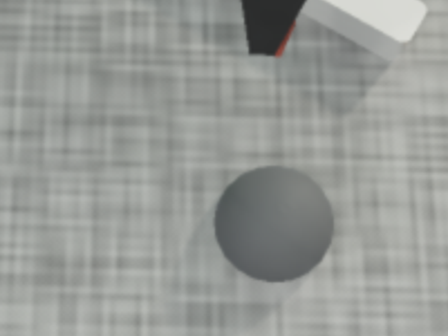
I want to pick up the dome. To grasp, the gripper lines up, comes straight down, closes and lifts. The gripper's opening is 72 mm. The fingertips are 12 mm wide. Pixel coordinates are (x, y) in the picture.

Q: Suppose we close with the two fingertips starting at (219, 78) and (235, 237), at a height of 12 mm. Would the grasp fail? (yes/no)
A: yes
